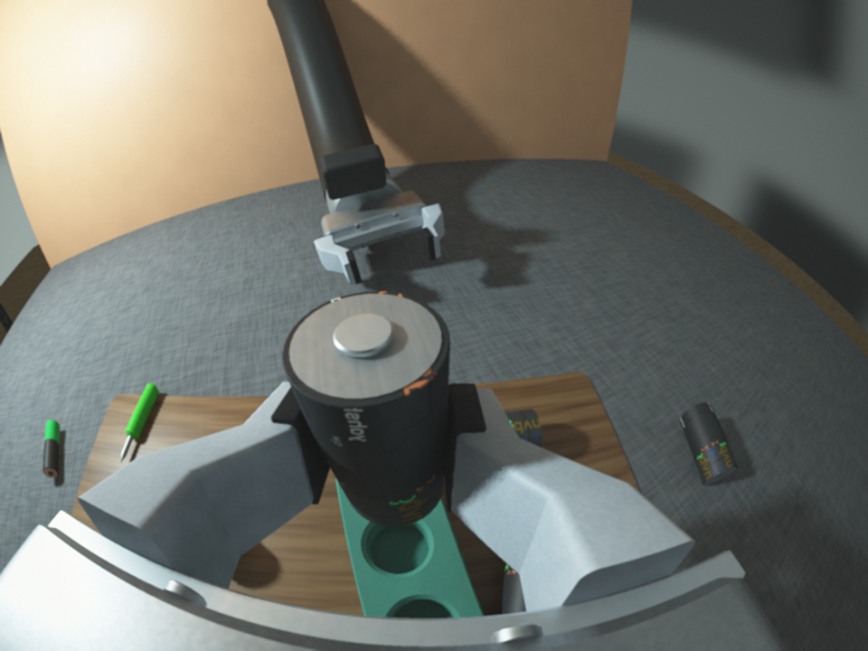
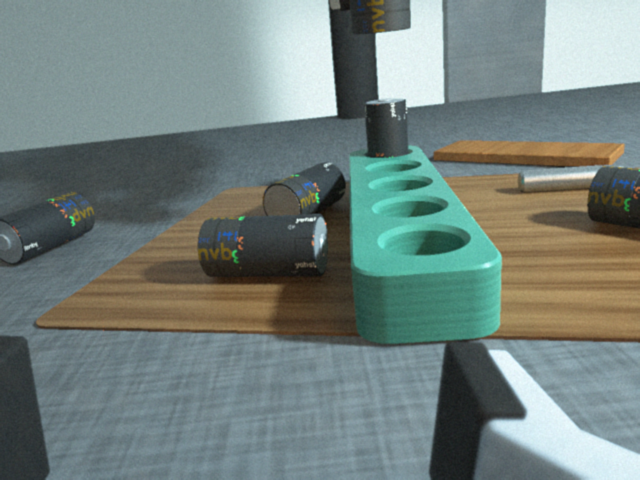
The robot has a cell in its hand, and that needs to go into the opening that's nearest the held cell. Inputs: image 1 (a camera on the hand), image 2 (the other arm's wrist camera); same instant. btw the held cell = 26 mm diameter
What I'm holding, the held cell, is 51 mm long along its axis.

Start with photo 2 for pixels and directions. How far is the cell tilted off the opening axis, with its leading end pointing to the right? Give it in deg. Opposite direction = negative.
-1
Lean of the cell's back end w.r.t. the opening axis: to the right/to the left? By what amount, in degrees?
Right, 1°
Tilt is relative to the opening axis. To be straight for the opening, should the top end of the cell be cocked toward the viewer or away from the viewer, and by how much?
Away from the viewer, 4°
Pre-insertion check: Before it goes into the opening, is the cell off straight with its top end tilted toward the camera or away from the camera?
Its top end is tilted 4° toward the camera.
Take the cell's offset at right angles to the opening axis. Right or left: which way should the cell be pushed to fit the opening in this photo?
It should be pushed to the right.
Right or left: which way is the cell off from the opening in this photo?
It's off to the left.
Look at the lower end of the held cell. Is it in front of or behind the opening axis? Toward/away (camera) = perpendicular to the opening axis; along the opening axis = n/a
In front
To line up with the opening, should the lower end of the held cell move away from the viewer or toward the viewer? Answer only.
Away
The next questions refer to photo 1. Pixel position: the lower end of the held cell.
(394, 481)
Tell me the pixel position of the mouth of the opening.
(397, 543)
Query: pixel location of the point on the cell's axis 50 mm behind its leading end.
(363, 337)
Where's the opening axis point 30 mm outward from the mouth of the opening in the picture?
(390, 528)
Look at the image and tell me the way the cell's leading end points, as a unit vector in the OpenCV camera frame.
[0.00, 0.78, 0.62]
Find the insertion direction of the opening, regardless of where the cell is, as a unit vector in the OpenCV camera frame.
[-0.03, 0.74, 0.67]
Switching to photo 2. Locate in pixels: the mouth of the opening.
(400, 182)
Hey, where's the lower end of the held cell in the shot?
(381, 31)
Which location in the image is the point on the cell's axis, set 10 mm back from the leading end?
(380, 6)
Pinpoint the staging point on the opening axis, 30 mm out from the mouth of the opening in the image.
(397, 120)
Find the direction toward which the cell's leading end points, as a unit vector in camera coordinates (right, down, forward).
[0.10, 0.91, 0.41]
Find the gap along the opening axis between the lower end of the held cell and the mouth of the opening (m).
0.0694 m
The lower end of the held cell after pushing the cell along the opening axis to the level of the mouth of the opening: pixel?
(390, 185)
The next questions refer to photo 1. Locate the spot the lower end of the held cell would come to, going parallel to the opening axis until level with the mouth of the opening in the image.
(407, 535)
